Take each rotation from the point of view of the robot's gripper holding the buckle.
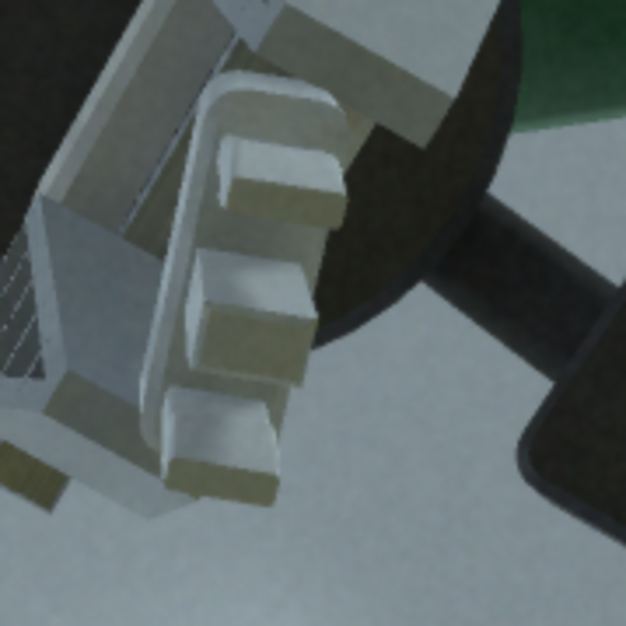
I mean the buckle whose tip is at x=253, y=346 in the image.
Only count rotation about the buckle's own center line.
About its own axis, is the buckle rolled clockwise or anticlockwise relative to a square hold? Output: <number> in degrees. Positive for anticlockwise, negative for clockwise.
-19.5

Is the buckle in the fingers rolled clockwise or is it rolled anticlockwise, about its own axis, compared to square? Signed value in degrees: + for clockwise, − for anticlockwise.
19.5
